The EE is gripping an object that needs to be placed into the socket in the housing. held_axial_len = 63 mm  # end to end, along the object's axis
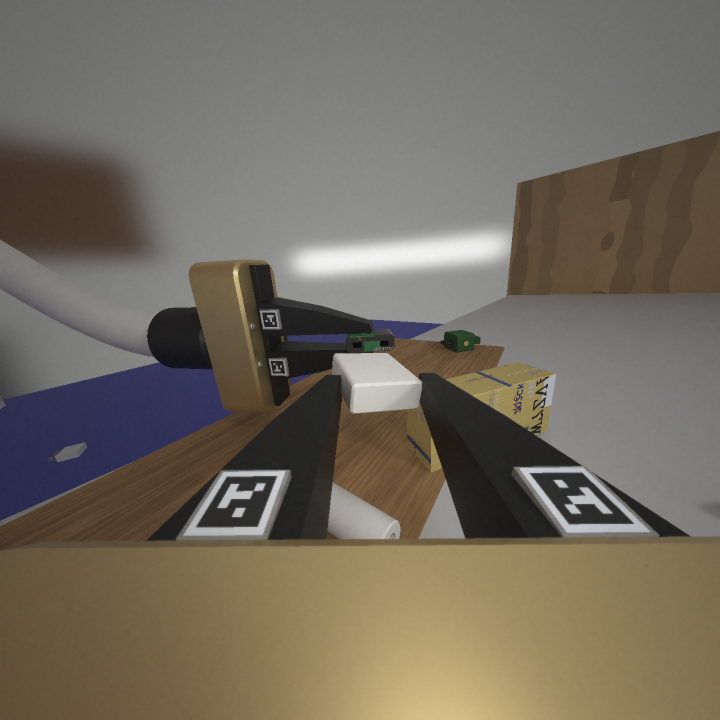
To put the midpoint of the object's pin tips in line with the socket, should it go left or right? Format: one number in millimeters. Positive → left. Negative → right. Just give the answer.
-14
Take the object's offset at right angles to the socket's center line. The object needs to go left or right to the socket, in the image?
Right
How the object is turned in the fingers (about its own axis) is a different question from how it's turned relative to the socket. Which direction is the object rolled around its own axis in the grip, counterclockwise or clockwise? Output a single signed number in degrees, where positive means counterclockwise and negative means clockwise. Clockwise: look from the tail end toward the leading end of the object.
-7
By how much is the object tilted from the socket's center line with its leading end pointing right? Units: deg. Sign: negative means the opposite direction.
-14
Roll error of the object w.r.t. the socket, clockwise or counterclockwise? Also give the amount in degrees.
Clockwise, 9°
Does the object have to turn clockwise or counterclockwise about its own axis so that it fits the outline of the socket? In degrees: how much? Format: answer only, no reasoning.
Counterclockwise, 9°
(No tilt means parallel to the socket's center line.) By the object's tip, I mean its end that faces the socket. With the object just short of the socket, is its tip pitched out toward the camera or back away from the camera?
Out toward the camera
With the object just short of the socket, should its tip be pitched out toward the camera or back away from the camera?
Back away from the camera
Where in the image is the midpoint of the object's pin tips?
x=353, y=355
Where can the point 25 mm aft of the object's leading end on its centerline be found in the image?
x=364, y=368
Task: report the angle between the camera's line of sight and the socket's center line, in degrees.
18°
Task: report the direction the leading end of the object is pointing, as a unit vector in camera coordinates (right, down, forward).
[-0.30, -0.33, 0.90]
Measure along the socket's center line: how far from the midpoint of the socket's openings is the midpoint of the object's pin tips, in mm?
Can't tell exactly from this far: probably 21 to 42 mm. A closer look would settle it.
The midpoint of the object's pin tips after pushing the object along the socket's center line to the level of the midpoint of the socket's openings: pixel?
x=352, y=345
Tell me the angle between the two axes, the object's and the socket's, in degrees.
15°
